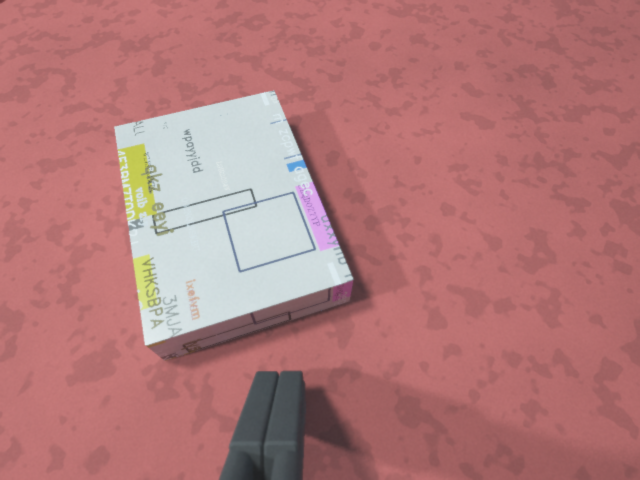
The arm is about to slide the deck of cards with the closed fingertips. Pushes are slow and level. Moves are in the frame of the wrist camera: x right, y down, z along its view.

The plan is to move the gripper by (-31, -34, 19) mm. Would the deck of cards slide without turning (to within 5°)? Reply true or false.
false

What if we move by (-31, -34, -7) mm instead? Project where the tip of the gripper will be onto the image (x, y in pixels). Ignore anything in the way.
(159, 276)
